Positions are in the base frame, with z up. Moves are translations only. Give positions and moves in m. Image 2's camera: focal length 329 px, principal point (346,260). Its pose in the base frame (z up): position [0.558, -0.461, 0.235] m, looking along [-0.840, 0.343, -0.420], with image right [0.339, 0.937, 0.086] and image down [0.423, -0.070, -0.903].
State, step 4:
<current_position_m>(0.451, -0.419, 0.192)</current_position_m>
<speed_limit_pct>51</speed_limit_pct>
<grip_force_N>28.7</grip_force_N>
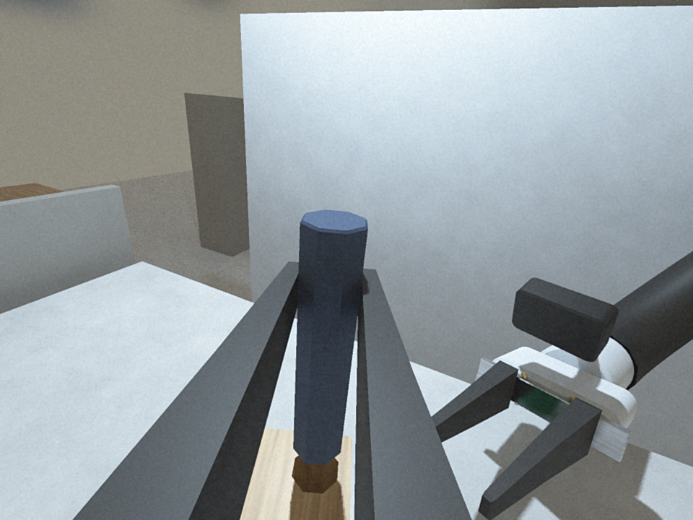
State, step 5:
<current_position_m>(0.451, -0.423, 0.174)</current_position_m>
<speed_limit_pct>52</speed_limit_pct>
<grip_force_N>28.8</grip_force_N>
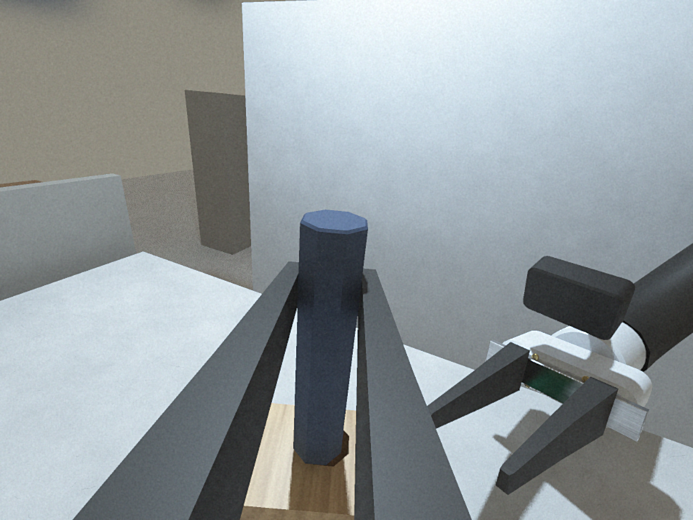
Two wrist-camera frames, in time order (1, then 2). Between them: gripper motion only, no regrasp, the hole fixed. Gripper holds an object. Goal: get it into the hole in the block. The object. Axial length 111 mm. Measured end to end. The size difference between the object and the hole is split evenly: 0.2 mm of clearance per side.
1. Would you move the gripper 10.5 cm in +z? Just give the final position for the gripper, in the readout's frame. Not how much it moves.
(0.451, -0.423, 0.279)

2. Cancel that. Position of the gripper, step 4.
(0.451, -0.419, 0.192)
